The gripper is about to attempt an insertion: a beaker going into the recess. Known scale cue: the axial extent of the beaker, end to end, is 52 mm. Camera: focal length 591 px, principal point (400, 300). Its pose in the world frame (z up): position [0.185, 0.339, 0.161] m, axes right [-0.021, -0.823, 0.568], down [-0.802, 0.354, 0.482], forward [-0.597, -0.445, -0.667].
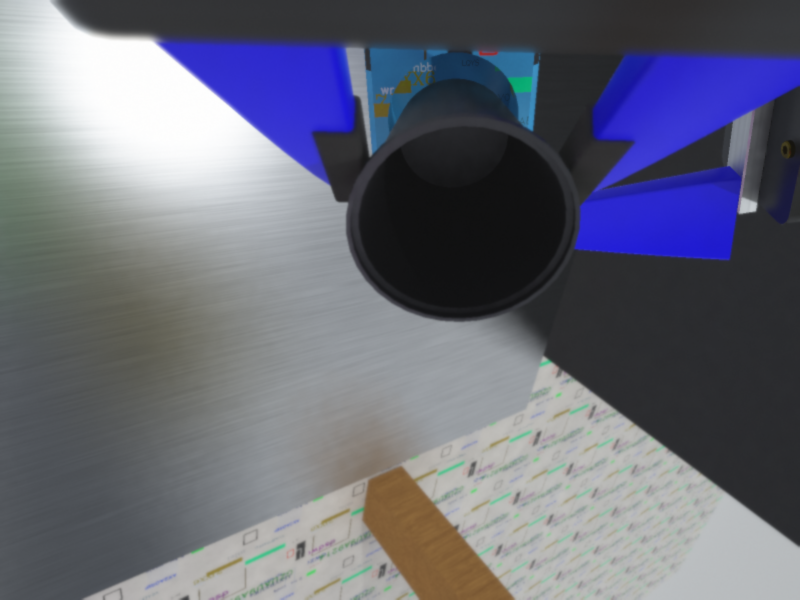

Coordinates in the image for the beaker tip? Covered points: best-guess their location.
(453, 137)

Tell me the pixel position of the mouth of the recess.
(452, 120)

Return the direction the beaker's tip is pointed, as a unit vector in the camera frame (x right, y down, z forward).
[0.04, -0.60, 0.80]

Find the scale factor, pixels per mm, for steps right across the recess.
3.5

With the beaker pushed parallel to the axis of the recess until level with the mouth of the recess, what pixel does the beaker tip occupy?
(452, 127)

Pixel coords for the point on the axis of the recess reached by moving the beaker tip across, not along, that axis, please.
(453, 129)

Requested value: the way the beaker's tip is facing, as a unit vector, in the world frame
[0.00, -0.60, -0.80]

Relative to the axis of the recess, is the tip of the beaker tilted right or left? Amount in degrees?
0°

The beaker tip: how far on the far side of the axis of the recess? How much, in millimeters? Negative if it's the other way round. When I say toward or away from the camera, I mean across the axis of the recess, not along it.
2.1

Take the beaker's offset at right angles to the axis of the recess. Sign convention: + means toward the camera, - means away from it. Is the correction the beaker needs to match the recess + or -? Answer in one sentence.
The correction is +.

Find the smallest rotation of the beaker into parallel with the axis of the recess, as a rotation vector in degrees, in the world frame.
[0, 0, 0]

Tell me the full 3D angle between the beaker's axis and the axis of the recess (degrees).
0
